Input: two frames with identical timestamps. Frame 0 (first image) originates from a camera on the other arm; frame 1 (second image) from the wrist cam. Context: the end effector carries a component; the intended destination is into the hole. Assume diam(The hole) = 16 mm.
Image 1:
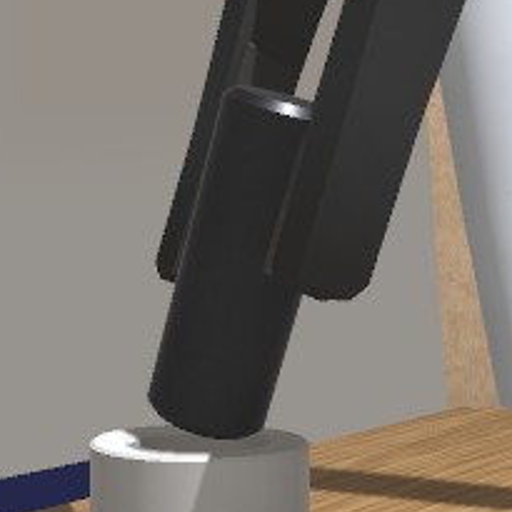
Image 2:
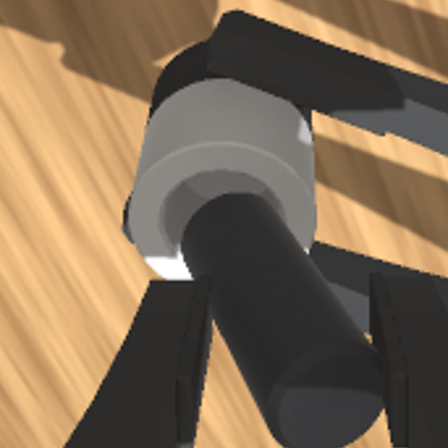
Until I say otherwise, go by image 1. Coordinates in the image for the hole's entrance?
[199, 439]
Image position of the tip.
[204, 416]
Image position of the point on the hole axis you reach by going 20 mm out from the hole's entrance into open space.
[199, 265]
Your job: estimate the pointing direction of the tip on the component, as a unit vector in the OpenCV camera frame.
[-0.24, 0.92, 0.31]
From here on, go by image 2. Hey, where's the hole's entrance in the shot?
[222, 223]
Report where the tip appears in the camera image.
[229, 235]
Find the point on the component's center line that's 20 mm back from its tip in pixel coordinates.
[279, 318]
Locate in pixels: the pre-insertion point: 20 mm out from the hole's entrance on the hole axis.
[214, 324]
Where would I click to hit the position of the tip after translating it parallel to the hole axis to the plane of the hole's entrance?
[230, 223]
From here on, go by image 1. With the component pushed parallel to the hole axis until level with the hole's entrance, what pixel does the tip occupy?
[204, 440]
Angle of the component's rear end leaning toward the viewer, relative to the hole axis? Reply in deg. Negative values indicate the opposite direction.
15
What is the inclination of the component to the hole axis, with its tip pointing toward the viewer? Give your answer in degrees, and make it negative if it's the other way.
-15
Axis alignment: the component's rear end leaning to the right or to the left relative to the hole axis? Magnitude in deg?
14 deg right
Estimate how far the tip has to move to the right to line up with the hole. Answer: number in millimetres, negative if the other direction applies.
-0.5
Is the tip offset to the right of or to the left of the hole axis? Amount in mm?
0.5 mm right
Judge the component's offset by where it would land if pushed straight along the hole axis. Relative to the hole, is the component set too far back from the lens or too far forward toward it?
Too far forward toward the lens, 1.0 mm.
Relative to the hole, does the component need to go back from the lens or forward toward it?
Back from the lens, 1.0 mm.
